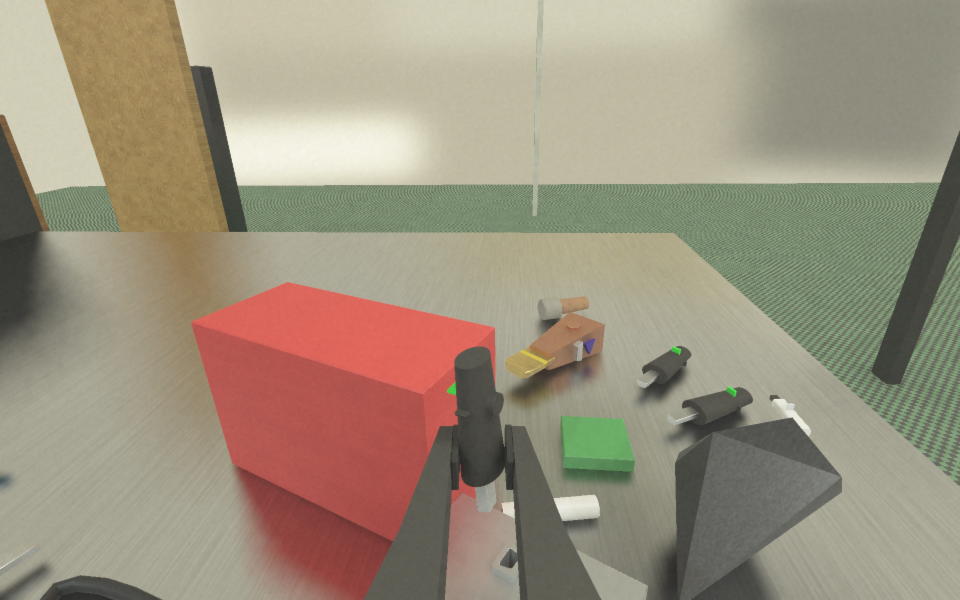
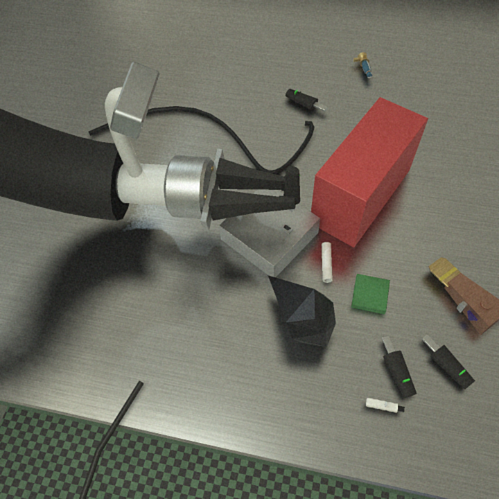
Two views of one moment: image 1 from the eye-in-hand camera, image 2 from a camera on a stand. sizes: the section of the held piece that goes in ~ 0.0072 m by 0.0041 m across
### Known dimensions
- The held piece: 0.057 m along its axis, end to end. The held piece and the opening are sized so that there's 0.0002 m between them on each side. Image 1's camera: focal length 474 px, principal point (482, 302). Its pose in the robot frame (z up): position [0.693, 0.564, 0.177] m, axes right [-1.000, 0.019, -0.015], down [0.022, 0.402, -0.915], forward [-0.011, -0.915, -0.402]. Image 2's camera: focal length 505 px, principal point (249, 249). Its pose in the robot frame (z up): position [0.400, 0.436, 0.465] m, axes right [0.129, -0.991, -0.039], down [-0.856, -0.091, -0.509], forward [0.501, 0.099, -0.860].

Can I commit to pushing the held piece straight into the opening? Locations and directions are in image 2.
Not yet. Swing the held piece's rear end 4° nearer to the camera, pivoting on its tip. Twist it 4° clockwise, as seen from its rear end. Shift the held piece 3 mm to the left and 7 mm nearer to the camera. Then push it straight in.
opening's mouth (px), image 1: (510, 558)
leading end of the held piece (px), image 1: (487, 505)
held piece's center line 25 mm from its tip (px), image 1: (481, 445)
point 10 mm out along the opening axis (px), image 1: (510, 537)
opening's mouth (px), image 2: (287, 227)
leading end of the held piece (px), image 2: (291, 209)
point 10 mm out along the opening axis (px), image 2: (287, 222)
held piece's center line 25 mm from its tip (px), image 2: (292, 193)
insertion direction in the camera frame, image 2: [0.04, 0.51, 0.86]
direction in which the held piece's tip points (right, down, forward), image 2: [0.04, 0.56, 0.82]
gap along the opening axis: 22 mm
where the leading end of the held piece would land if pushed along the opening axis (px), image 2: (290, 221)
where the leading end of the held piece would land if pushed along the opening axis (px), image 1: (488, 551)
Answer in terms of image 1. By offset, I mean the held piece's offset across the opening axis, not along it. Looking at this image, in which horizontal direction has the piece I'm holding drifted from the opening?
To the left.
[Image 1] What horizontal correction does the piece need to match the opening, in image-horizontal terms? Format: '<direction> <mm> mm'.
right 7 mm
